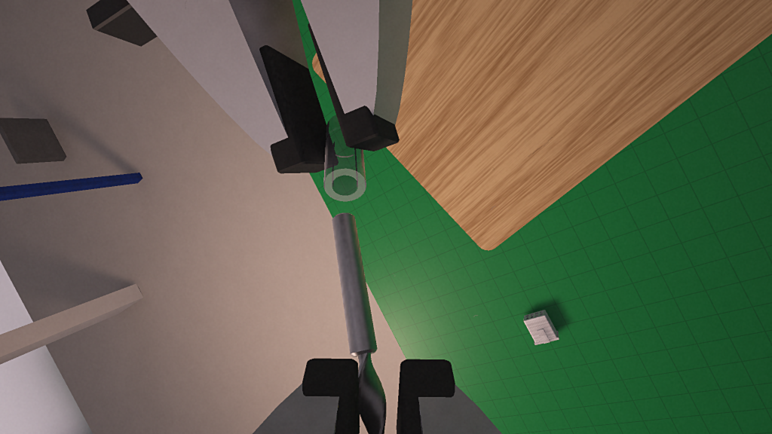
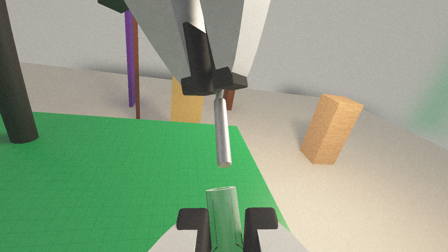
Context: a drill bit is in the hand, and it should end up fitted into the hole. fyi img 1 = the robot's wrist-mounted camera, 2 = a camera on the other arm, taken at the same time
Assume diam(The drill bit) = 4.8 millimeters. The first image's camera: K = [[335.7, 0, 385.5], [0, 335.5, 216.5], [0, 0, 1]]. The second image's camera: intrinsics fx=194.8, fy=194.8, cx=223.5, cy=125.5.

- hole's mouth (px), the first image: (345, 185)
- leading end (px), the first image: (343, 217)
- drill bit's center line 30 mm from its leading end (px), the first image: (367, 373)
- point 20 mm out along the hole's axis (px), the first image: (346, 259)
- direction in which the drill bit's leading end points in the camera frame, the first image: [-0.19, -0.88, 0.44]
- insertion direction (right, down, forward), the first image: [-0.10, -0.70, 0.71]
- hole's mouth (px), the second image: (220, 188)
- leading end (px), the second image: (224, 166)
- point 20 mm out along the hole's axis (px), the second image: (213, 124)
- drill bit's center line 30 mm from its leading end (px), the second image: (219, 95)
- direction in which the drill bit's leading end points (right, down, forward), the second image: [0.07, 0.84, -0.53]
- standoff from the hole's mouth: 6.5 mm
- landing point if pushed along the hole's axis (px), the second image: (227, 187)
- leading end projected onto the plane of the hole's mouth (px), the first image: (342, 196)
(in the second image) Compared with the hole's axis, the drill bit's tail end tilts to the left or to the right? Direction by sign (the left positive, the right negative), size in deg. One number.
-3
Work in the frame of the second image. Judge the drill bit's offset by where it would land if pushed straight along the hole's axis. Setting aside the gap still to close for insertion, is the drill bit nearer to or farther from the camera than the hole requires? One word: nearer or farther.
farther
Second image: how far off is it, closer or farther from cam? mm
farther, 2.4 mm
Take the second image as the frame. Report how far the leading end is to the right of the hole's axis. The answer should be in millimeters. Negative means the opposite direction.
+2.0
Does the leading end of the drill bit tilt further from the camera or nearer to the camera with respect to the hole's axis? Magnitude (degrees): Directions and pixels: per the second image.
nearer, 19°
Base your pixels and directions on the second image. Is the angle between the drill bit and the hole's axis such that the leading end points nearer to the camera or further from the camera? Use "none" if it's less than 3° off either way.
nearer
